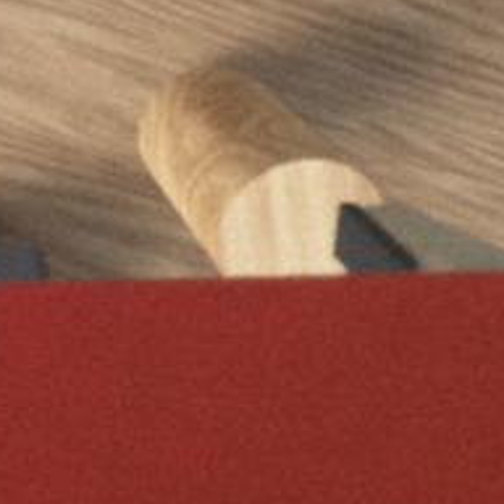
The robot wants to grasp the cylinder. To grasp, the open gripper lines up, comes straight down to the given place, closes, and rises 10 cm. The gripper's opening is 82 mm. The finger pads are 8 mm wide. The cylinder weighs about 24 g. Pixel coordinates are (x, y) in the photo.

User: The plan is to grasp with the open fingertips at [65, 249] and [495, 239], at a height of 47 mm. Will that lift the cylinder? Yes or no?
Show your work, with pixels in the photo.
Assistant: Way in: clear.
The fingers overlap it by 3 mm from their tips.
Width at the pads: 30 mm
Once gripped, the pads press on it head-on.
Weight: about 24 g
Center of mass: [250, 179], 3 mm horizontally from the middle of where it's gripped
The pads can hold that.
Answer: Yes
